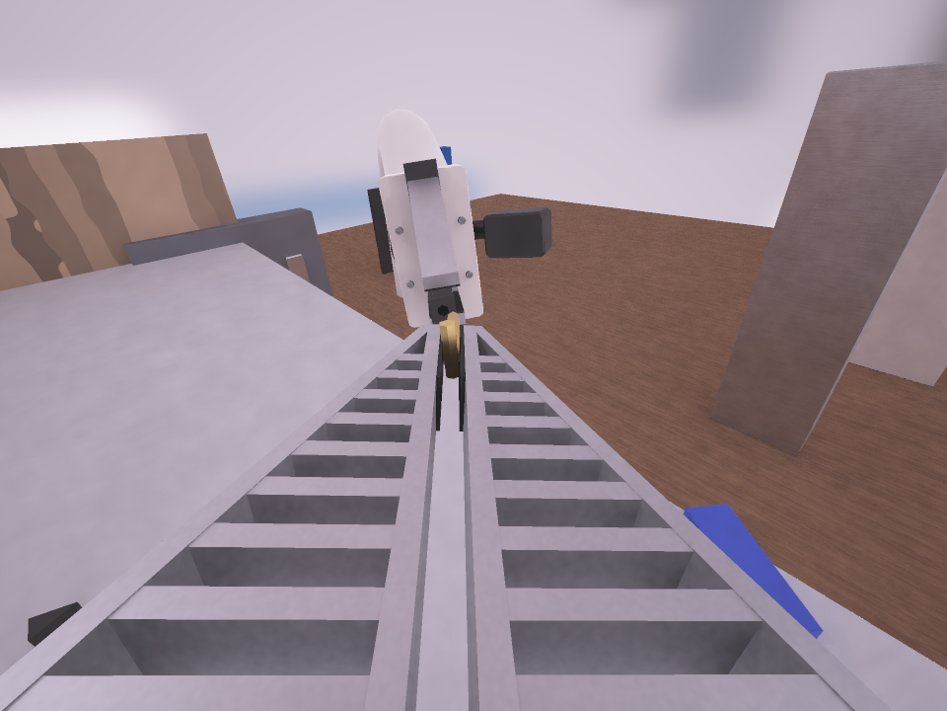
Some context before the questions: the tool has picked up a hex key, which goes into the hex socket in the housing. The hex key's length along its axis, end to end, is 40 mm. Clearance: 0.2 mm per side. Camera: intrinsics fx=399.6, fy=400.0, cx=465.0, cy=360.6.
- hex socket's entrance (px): (443, 310)
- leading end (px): (453, 316)
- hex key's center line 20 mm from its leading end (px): (452, 340)
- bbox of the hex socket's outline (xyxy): [437, 305, 448, 316]
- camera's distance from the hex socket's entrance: 16.0 cm
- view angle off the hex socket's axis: 20 deg
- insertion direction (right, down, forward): [-0.11, -0.45, 0.89]
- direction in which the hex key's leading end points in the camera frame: [-0.02, -0.47, 0.88]
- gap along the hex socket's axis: 16.5 mm
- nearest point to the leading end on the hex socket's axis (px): (445, 326)
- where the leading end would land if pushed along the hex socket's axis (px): (450, 302)
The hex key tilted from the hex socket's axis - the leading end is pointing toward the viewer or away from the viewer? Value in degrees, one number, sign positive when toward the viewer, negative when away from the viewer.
0
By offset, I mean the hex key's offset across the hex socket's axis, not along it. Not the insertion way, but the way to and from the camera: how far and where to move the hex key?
3.0 mm farther from the camera
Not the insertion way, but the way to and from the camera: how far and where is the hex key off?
3.0 mm too close to the camera
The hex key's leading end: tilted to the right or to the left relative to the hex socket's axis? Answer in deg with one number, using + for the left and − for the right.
-5
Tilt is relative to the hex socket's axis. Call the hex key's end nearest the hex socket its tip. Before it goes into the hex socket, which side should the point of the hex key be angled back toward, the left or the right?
It should be angled back toward the left.
